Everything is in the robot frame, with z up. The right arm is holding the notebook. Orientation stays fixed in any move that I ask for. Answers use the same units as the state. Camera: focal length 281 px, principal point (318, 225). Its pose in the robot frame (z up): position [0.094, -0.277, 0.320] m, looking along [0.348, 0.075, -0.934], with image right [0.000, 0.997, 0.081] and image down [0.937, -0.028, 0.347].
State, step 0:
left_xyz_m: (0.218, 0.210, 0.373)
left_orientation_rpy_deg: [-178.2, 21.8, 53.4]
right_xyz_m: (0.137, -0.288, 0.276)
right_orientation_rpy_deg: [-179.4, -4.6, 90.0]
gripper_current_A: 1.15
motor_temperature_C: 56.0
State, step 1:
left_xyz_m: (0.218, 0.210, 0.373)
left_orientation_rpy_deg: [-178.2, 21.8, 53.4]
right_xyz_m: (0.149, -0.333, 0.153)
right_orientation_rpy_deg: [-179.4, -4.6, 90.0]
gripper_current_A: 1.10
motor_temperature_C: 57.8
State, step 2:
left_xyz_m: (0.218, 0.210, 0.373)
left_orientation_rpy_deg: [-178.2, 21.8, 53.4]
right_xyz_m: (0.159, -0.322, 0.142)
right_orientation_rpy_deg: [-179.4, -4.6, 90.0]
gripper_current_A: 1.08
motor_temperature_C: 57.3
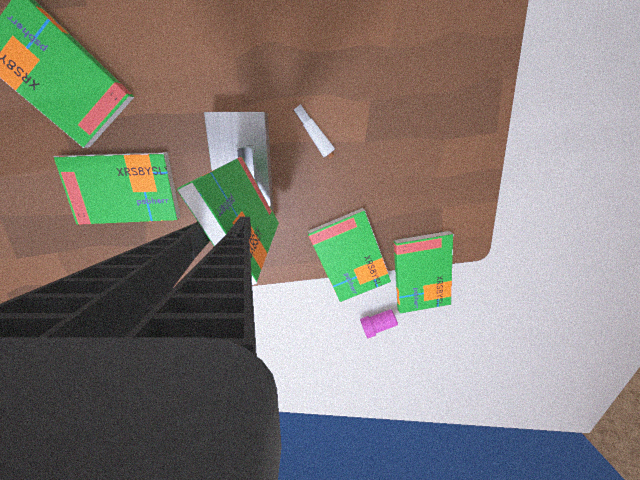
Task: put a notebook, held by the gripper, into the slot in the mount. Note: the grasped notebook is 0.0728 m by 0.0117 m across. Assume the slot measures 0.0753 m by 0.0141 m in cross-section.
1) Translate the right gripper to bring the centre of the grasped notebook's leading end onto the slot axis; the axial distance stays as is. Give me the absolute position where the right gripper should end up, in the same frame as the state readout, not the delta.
(0.156, -0.332, 0.142)
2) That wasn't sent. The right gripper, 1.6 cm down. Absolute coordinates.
(0.159, -0.322, 0.126)
